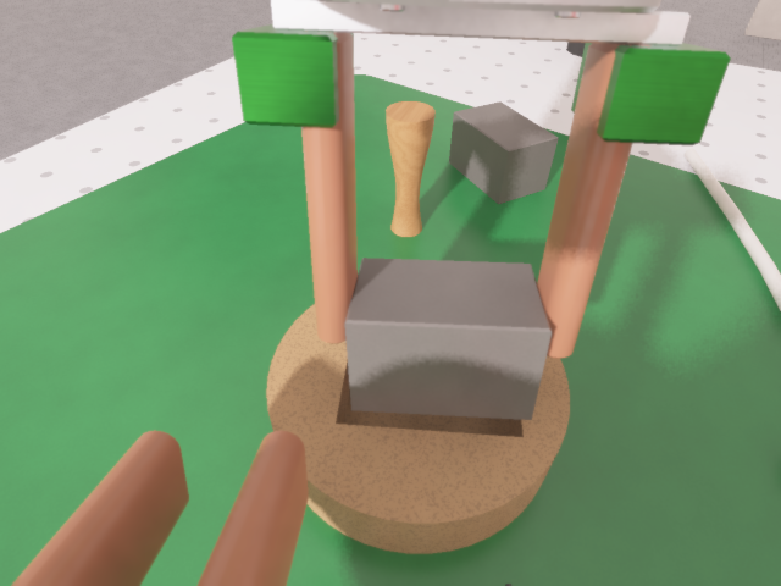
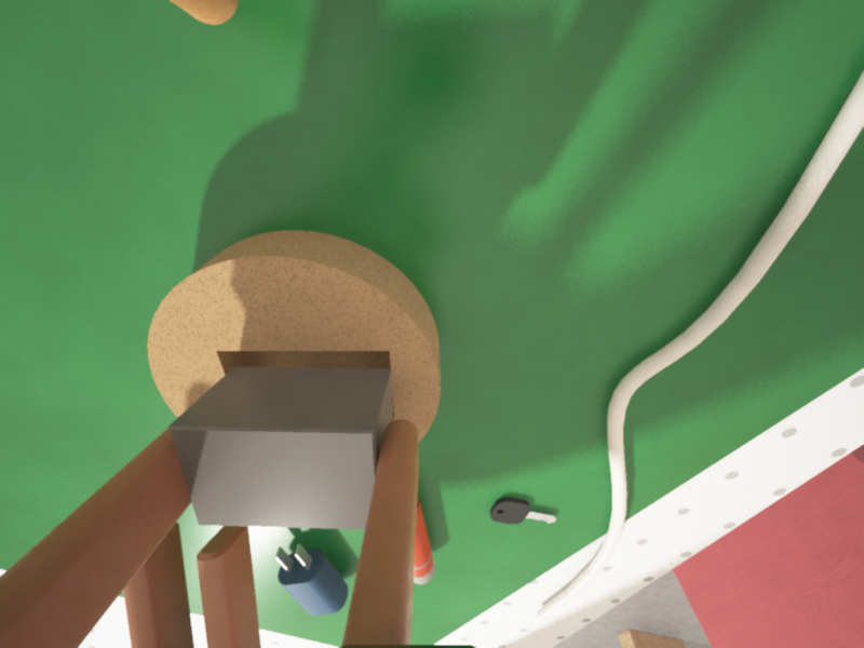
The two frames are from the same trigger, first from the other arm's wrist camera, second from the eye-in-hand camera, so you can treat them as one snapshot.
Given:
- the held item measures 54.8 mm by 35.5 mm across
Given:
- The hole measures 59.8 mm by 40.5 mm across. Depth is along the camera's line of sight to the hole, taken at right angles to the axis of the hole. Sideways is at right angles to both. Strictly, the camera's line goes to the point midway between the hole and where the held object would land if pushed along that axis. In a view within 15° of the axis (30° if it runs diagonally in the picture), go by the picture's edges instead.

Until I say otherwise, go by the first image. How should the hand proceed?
Swing the held item's back end 2 deg right and 10 deg closer to the camera, pivoting on its leading end. Shift the held item 3.3 mm left and 2.4 mm farther from the camera. Then push it straight in.

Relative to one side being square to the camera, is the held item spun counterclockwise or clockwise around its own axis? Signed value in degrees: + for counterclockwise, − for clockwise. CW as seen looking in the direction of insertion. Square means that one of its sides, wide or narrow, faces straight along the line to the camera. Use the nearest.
3
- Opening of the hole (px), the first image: [430, 378]
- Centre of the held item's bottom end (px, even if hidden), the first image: [440, 376]
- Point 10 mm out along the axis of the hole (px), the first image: [432, 360]
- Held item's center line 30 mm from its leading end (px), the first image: [445, 303]
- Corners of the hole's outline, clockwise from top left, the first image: [352, 329], [511, 340], [523, 437], [335, 423]
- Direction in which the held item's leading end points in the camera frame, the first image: [0.00, 0.82, 0.57]
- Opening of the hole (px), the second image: [312, 395]
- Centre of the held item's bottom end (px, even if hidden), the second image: [318, 410]
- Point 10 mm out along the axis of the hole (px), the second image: [304, 414]
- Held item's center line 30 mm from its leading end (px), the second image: [286, 469]
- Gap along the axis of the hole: 5.0 mm
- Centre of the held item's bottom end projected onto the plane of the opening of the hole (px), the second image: [322, 400]
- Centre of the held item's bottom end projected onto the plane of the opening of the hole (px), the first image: [439, 385]
